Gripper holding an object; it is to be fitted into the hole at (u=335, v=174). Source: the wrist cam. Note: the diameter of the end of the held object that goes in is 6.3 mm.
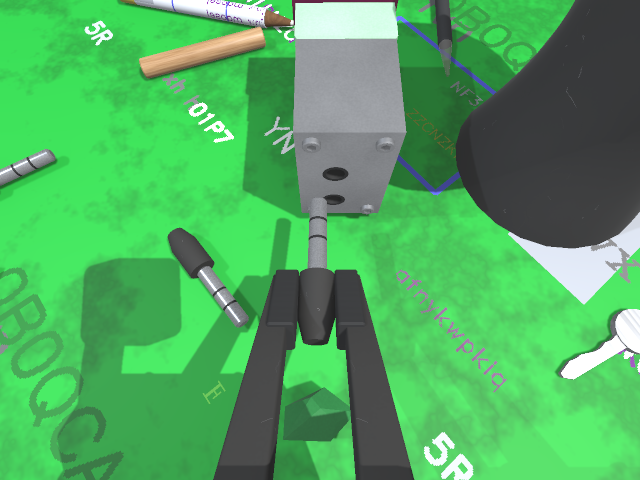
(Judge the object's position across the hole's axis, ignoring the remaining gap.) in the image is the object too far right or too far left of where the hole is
too far left
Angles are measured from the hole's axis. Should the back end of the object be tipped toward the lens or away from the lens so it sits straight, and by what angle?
Away from the lens, 9°
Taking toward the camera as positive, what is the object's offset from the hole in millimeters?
-3.9 mm
